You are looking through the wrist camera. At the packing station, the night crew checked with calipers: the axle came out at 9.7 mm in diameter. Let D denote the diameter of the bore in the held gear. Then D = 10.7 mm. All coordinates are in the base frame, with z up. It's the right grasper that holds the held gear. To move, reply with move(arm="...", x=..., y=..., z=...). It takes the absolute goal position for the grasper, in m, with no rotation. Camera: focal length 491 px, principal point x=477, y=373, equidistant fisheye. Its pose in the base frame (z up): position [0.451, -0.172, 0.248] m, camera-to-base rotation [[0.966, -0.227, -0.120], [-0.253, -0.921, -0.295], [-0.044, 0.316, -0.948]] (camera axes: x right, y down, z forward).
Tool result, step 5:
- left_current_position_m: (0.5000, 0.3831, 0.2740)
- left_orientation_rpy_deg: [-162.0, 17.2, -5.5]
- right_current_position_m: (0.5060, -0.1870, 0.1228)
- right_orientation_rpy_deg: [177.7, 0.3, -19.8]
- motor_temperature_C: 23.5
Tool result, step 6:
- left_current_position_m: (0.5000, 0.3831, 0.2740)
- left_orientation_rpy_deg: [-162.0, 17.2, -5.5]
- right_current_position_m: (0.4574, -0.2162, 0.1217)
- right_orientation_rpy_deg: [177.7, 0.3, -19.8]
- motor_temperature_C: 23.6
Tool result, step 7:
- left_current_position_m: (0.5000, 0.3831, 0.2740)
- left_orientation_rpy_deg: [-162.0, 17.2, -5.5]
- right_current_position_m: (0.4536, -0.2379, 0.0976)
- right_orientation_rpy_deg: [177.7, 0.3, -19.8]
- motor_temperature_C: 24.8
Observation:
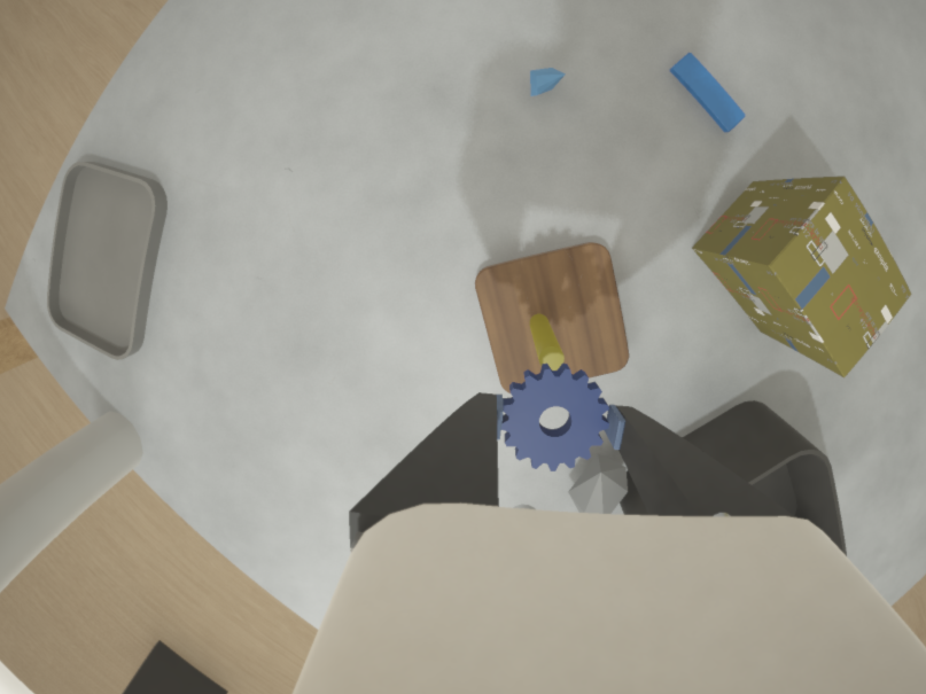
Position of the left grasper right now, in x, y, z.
(0.5000, 0.3831, 0.2740)
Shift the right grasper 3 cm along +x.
move(arm="right", x=0.4836, y=-0.2379, z=0.0976)
